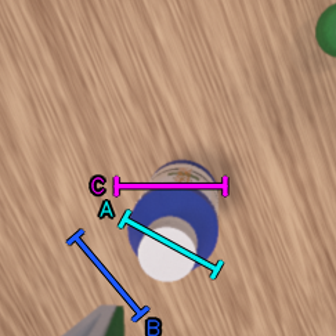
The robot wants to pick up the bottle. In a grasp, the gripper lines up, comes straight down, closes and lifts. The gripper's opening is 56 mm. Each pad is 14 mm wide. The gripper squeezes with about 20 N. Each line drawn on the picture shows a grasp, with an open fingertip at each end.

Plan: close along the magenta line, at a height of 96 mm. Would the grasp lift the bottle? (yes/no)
no
